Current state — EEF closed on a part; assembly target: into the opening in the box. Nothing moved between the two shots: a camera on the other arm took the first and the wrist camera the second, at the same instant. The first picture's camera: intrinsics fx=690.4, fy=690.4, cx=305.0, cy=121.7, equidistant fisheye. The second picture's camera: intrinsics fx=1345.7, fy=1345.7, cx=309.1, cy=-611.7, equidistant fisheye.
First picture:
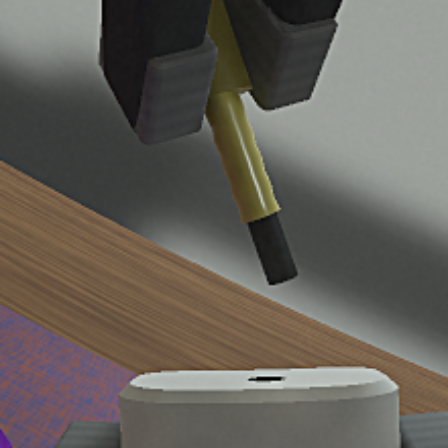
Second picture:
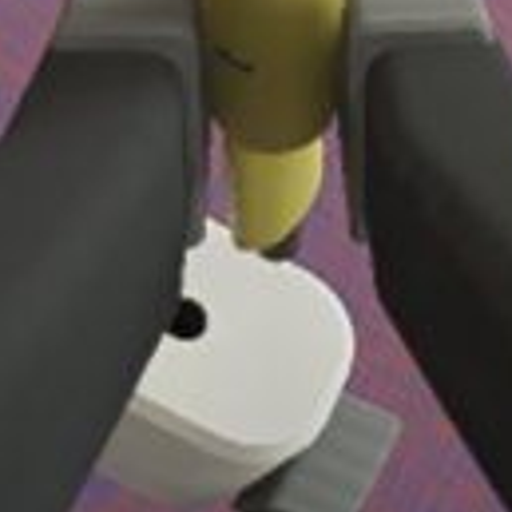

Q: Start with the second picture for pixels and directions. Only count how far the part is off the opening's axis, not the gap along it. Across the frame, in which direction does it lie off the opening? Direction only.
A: right

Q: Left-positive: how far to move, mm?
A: 4 mm

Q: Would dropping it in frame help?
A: Yes

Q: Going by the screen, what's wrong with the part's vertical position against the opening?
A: It's high

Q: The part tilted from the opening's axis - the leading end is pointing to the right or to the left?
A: Right

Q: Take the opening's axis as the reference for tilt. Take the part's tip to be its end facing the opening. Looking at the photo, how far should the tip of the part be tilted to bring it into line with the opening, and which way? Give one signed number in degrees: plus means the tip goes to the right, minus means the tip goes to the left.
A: -20°
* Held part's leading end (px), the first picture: (283, 279)
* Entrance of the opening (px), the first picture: (266, 379)
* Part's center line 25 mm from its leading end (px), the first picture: (222, 103)
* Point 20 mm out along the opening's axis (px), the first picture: (262, 222)
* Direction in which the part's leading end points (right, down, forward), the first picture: [0.33, 0.94, -0.06]
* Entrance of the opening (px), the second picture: (183, 318)
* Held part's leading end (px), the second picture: (277, 242)
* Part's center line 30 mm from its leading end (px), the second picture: (273, 70)
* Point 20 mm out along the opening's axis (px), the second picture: (255, 237)
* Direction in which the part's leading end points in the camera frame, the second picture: [-0.01, 0.87, 0.50]
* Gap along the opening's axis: 13 mm
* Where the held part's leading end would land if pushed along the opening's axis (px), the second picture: (231, 292)
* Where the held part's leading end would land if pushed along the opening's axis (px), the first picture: (286, 373)

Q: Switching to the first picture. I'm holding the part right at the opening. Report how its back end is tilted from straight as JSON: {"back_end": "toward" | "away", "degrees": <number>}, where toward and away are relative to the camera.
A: {"back_end": "toward", "degrees": 10}

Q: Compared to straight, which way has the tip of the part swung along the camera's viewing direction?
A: Away from the camera

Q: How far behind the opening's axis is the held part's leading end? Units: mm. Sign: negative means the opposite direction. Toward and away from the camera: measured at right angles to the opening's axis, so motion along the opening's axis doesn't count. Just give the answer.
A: 5

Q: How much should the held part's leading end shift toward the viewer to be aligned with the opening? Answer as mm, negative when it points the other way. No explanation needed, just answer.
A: 5
